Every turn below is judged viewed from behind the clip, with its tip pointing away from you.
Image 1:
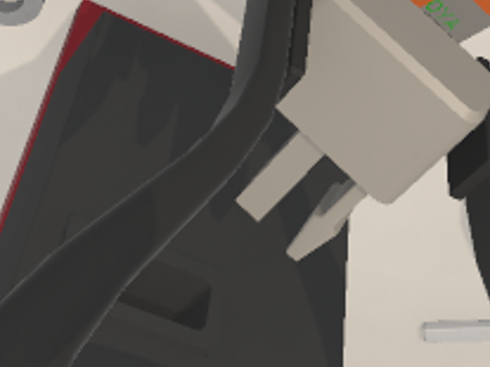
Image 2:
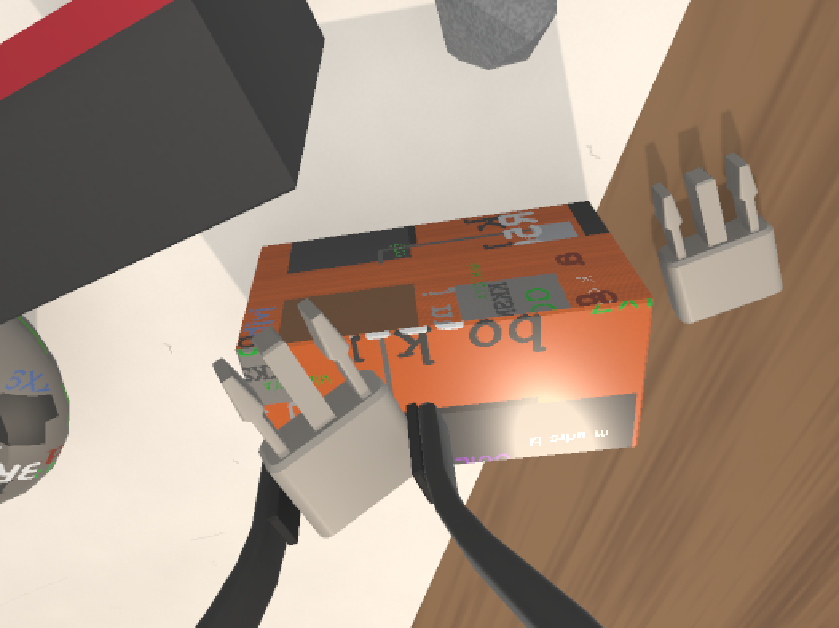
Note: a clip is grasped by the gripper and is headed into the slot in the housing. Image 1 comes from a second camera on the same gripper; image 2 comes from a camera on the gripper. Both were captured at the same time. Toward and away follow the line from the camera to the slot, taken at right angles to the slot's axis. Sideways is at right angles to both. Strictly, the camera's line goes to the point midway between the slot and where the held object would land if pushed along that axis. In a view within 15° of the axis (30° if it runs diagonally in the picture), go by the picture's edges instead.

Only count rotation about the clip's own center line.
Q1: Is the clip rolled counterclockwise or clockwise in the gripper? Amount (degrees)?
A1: 26 degrees clockwise
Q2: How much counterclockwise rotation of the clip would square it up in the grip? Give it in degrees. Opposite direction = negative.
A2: 26
